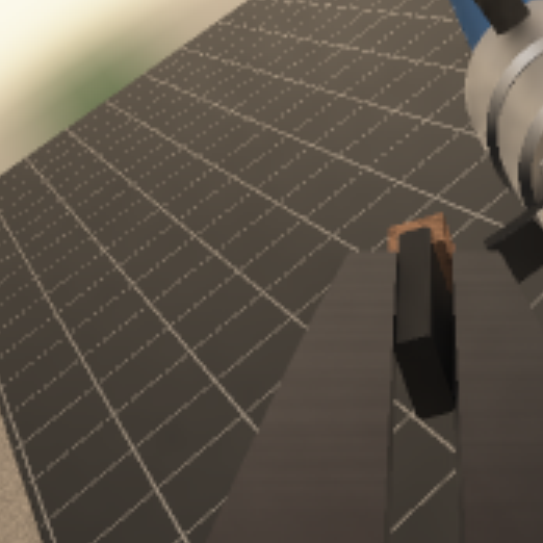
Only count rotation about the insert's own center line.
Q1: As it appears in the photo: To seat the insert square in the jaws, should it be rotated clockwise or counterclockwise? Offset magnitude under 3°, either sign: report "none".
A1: Clockwise
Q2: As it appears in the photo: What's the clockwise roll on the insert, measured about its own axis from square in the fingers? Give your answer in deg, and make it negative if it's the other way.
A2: -17
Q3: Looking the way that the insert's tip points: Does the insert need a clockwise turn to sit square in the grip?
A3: Yes
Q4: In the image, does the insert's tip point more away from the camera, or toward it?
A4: Away
